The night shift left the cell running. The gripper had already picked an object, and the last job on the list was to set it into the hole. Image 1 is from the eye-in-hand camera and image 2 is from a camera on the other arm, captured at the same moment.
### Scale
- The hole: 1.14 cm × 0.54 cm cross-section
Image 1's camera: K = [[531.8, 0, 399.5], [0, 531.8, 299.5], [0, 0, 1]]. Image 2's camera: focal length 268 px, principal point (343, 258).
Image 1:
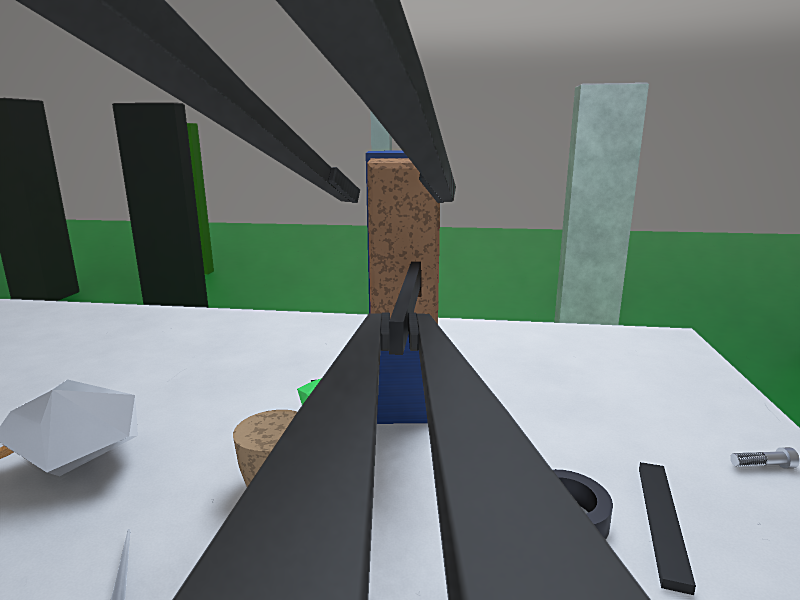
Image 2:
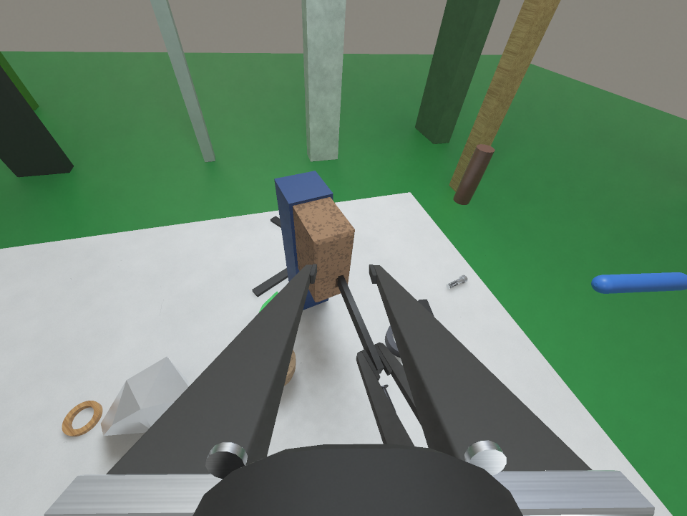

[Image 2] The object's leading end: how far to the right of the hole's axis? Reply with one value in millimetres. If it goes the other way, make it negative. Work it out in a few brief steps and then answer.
Tip at (340, 279), hole at (338, 282)
Gap along the axis ≈ 1.5 mm
Pushed straight in, it lands at (339, 278)
Its miss has a component of 2.6 px right
Scale that way ≈ 1.34 px/mm
Offset = 2.6 / 1.34 = 1.9 mm
Final answer: +1.9
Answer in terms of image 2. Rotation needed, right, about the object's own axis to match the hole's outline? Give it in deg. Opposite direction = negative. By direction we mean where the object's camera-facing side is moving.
-1
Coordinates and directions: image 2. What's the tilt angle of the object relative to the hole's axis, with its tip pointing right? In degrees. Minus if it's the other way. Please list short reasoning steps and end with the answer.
Tip at (340, 279)
50 mm back along its center line: (366, 341)
If it were straight, that would be at (375, 337)
The difference has a component of 9.5 px left
At about 1.6 px/mm, that's 9.5 / 1.6 = 5.9 mm
Its rear end leans asin(5.9 / 50) = 7° that way, so its tip points right
Final answer: +7
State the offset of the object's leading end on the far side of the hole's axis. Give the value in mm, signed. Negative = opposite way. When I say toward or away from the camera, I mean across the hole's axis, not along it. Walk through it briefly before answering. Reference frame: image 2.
Image 2: tip at (340, 279), hole at (338, 282)
Image 1: tip at (415, 273), hole at (415, 283)
Let g be the gap along the axis, d the offset away from image 2's camera, and s the offset to the right in image 2
s ≈ 1.9 mm
In image 2 it looks -1.0 mm out along the axis: 0.85 g + 0.52 d = -1.0
In image 1 it looks -4.0 mm out along the axis: 0.27 g + 0.94 d - 0.2 s = -4.0
Solving: g = 1.4 mm, d = -4.3 mm
Final answer: -4.3
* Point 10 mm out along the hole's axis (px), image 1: (416, 290)
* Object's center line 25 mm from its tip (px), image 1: (410, 291)
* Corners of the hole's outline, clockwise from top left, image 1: (408, 270), (421, 270), (421, 296), (408, 297)
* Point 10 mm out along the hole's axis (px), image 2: (344, 292)
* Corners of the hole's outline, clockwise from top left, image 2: (335, 278), (342, 276), (341, 285), (335, 287)
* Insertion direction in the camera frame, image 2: [-0.45, -0.68, 0.58]
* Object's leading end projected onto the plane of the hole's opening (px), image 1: (415, 272)
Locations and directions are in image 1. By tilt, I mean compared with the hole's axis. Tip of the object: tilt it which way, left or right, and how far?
7° to the left
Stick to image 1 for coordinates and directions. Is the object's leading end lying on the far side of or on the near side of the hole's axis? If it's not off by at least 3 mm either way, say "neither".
Near side
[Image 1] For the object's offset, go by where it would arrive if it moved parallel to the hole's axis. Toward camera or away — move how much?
4.6 mm away from the camera.
